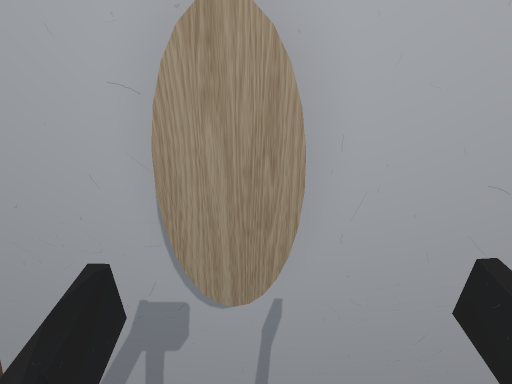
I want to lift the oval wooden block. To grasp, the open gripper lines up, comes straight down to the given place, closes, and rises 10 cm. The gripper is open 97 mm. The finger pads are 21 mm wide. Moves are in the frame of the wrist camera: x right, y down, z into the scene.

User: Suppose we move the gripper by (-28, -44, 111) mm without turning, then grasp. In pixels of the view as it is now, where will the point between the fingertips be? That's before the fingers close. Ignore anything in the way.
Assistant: (228, 167)

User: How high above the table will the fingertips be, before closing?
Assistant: 11 mm

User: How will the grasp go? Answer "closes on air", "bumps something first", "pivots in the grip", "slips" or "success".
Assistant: success
